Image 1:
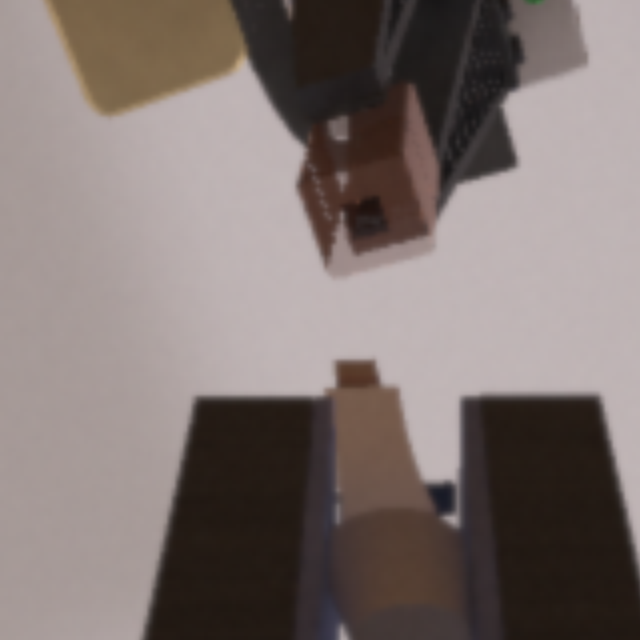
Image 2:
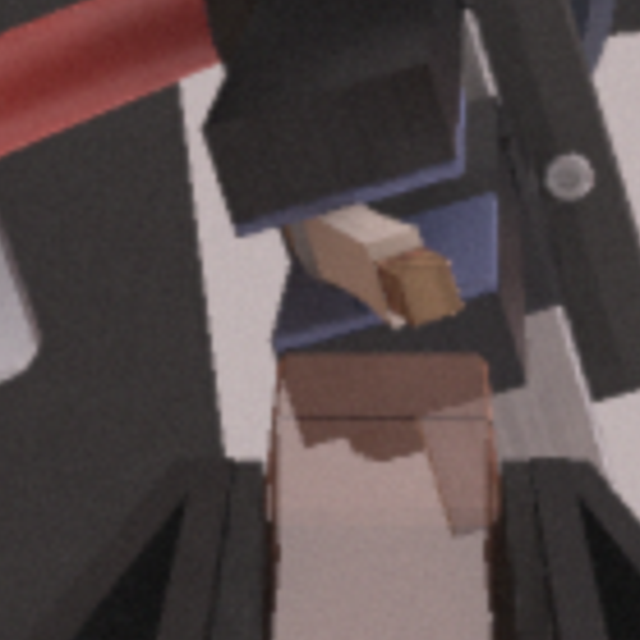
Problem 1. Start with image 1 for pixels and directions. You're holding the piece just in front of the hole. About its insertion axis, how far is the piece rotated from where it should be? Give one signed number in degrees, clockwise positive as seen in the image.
+17°
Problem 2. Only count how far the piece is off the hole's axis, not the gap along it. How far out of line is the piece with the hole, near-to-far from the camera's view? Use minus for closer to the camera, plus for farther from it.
+3 mm
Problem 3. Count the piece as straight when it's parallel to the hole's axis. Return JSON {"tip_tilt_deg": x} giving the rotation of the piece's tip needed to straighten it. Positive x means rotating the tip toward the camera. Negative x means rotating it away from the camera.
{"tip_tilt_deg": 14}
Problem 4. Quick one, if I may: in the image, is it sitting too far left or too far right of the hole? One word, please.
right
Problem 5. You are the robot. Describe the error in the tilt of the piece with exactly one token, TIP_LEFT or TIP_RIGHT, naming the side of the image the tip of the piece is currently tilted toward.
TIP_LEFT
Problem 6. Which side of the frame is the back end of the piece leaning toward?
Right
